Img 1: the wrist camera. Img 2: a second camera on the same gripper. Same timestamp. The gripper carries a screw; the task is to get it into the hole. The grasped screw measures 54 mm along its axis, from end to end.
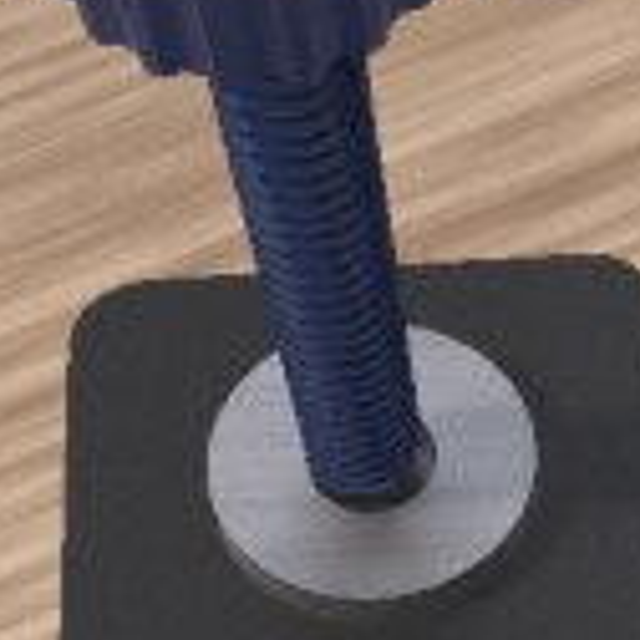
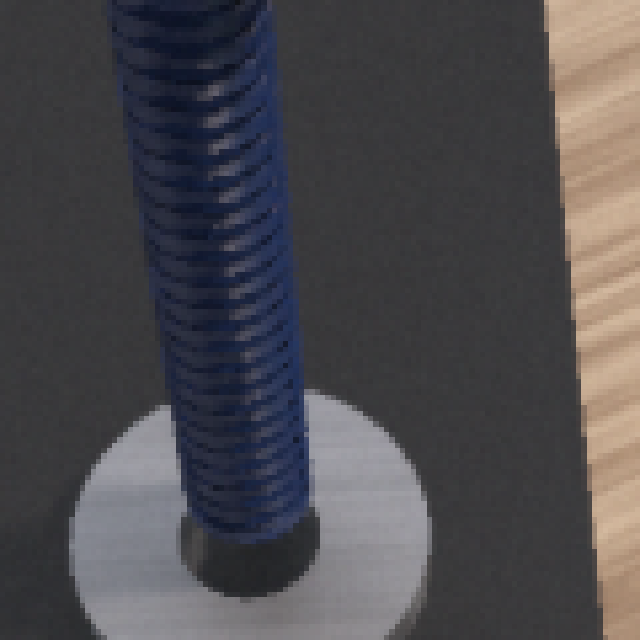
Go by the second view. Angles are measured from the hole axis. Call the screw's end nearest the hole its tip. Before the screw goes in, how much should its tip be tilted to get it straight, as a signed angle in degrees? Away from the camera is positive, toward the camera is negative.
+8°
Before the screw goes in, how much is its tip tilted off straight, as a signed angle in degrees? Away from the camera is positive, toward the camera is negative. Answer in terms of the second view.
-8°
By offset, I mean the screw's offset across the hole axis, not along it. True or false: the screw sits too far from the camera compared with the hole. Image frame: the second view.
True
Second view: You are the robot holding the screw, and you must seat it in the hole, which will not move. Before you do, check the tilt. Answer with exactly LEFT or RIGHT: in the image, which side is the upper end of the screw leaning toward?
RIGHT
